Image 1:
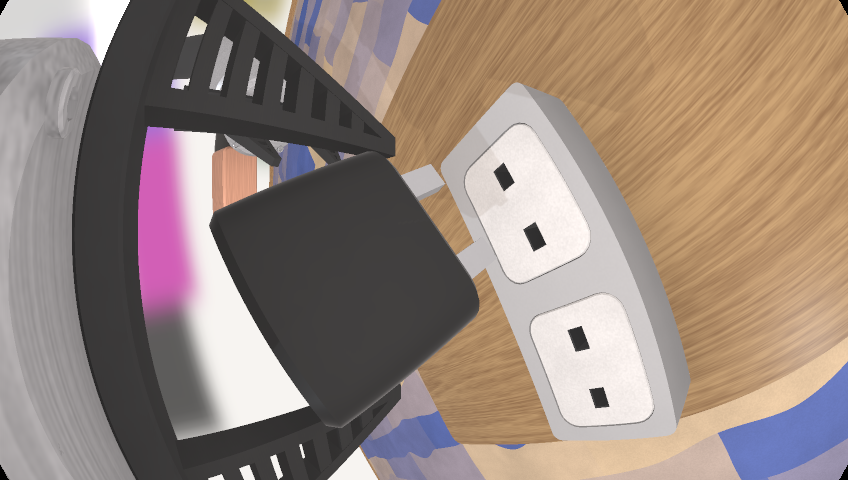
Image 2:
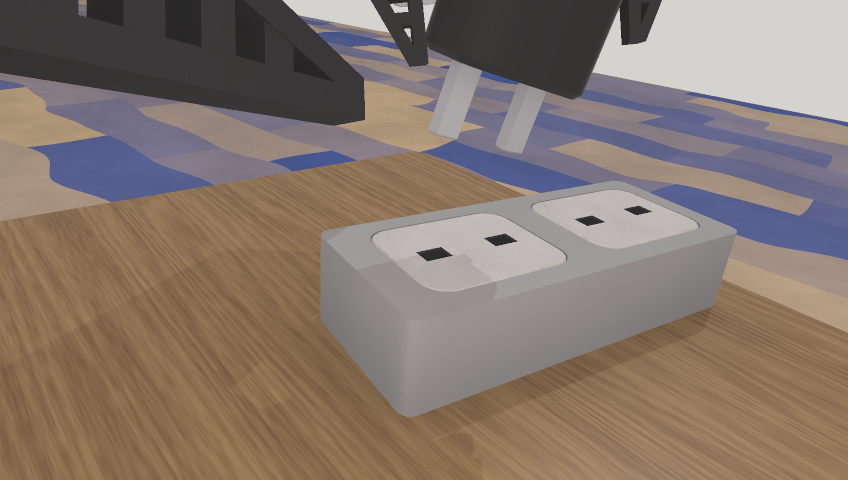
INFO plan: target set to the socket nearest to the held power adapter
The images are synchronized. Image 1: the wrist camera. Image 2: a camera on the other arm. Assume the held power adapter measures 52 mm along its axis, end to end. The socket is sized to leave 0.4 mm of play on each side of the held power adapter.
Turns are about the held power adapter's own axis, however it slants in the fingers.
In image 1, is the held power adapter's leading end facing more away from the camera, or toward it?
Away
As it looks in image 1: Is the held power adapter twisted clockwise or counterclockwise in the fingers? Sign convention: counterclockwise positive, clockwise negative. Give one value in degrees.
25
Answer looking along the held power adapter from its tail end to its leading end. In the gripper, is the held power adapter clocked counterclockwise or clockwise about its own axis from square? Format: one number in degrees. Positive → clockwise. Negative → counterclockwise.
-25
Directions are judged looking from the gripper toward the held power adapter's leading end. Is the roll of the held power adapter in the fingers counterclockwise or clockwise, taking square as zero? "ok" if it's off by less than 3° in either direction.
Counterclockwise
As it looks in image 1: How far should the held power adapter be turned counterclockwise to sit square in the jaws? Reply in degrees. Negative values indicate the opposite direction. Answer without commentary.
-25
